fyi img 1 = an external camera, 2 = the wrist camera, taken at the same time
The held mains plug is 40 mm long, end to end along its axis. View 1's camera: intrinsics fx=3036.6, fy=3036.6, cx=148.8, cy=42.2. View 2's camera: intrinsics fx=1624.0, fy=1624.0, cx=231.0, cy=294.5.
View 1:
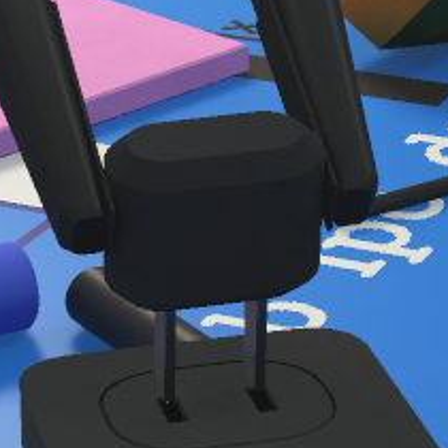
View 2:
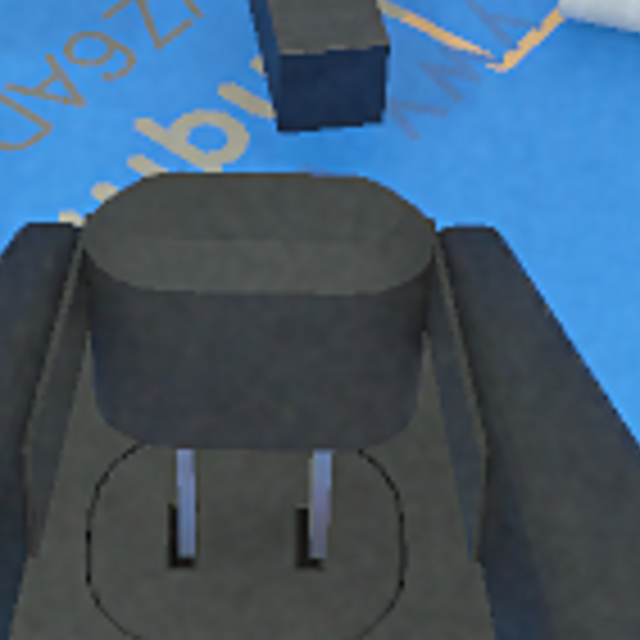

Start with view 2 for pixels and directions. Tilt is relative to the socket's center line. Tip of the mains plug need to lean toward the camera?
No

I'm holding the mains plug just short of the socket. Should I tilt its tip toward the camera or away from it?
Away from the camera.

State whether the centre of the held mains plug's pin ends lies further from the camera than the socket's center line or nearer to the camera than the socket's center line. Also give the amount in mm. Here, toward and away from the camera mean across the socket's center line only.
nearer, 1.5 mm

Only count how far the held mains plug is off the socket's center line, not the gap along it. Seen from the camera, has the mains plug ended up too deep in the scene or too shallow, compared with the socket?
Too shallow

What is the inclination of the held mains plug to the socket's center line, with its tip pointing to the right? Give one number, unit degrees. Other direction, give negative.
-1
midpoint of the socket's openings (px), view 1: (217, 404)
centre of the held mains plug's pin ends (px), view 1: (209, 384)
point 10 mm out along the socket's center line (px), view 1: (216, 338)
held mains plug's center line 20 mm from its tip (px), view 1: (211, 264)
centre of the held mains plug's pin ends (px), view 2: (252, 536)
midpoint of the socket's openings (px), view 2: (245, 535)
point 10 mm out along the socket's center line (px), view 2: (245, 480)
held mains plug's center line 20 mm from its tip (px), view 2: (256, 386)
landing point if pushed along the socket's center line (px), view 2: (252, 548)
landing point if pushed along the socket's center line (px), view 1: (209, 400)
